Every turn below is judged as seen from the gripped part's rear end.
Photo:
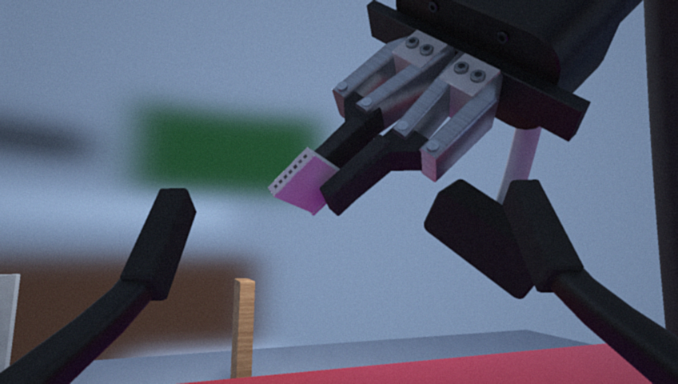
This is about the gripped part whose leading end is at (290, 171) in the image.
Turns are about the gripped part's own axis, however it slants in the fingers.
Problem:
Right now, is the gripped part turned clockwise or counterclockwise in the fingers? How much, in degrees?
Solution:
Counterclockwise, 9 degrees
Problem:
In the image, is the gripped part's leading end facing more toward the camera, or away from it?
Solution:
Toward
